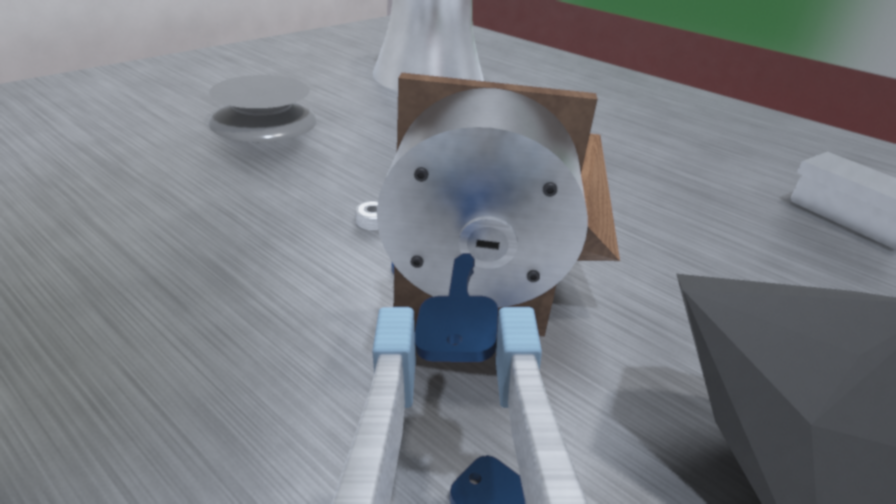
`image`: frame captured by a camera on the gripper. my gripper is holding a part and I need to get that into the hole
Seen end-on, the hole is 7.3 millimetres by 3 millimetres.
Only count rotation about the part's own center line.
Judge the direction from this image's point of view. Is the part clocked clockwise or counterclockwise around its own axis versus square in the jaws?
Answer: Counterclockwise
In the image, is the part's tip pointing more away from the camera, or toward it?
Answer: Away
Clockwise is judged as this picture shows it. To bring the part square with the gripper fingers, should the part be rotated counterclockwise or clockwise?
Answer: Clockwise
